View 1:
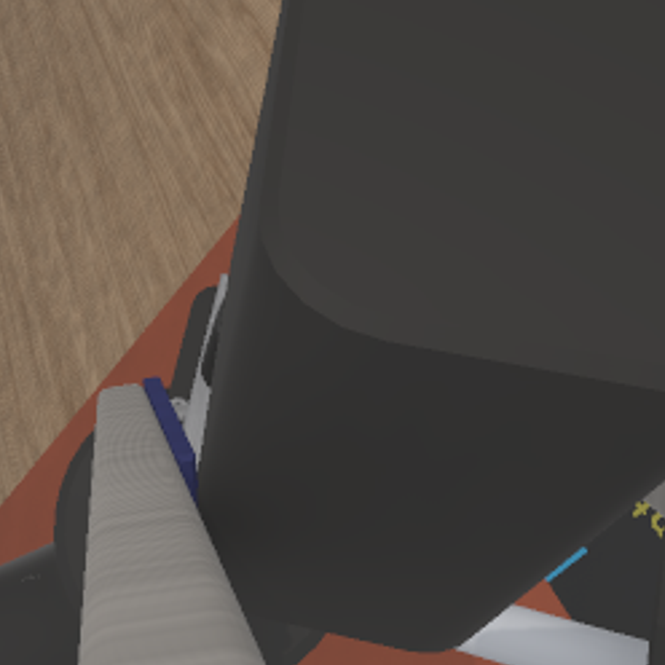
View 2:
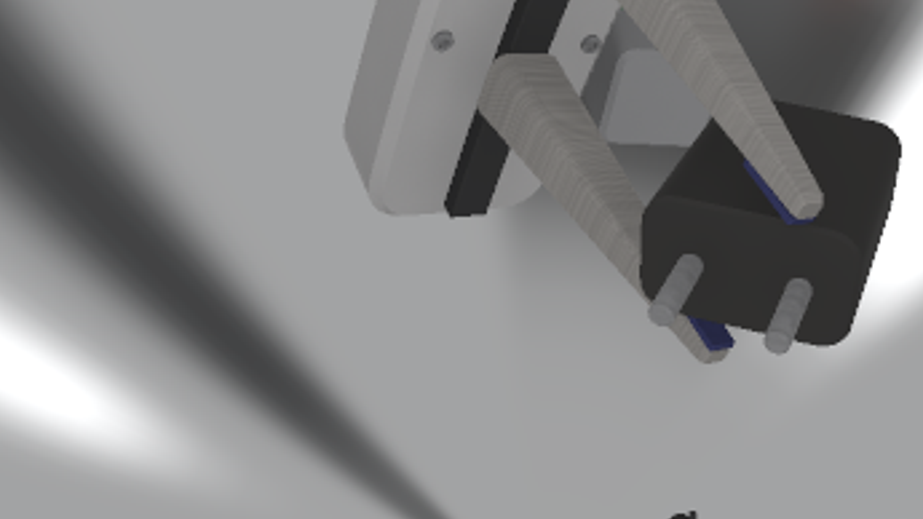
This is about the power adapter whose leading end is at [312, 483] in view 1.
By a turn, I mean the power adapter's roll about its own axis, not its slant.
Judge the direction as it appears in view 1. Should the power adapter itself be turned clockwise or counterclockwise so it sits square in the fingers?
Counterclockwise

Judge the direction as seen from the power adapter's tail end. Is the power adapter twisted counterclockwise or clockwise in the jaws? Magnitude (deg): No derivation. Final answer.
Clockwise, 21°
